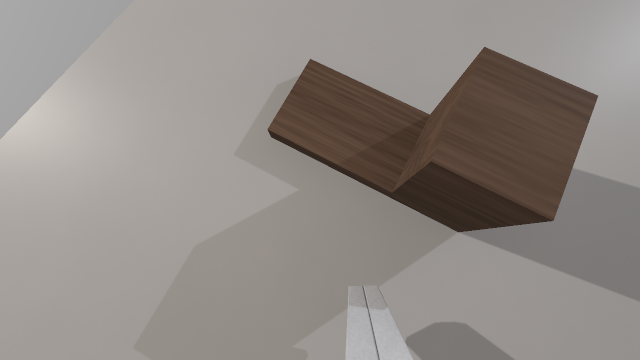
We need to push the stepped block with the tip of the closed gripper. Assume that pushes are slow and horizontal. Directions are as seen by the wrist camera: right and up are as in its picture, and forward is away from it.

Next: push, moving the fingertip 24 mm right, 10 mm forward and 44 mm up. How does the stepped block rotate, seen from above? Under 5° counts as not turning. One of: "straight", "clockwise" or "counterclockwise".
straight
